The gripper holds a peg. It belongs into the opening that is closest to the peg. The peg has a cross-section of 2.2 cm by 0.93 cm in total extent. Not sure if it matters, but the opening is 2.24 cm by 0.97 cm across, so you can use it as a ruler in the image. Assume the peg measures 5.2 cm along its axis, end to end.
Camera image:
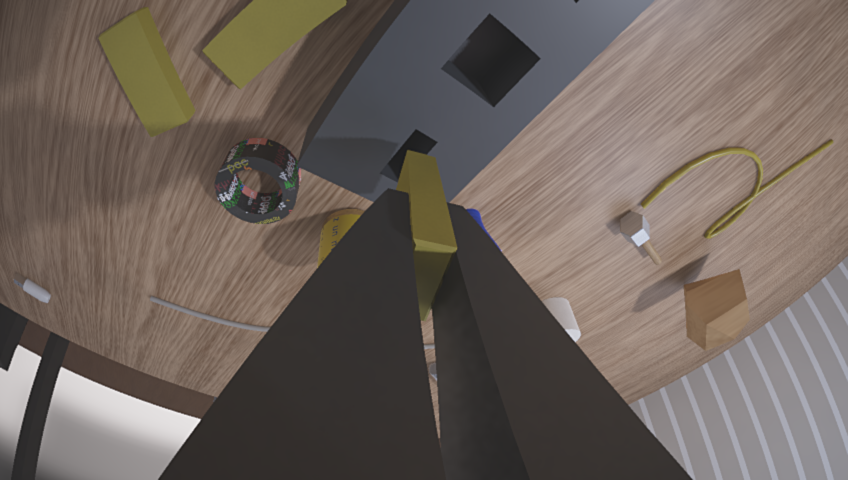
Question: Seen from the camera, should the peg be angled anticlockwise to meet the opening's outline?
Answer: No

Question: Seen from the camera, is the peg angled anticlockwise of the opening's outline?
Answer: Yes

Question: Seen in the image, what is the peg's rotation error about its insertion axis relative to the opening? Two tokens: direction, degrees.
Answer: anticlockwise 20

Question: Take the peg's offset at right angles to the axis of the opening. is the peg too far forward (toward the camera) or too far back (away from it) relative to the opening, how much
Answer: too far back, 1 mm

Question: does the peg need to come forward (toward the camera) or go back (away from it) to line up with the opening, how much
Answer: forward, 1 mm

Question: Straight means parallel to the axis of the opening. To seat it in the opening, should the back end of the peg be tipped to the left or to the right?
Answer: right

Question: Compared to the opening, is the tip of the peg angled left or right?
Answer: Right.

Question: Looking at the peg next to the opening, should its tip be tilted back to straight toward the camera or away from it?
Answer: Its tip should be tilted back toward the camera.

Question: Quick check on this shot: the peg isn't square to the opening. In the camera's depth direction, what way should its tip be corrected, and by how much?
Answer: Toward the camera, 13°

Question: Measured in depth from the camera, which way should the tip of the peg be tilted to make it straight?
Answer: Toward the camera
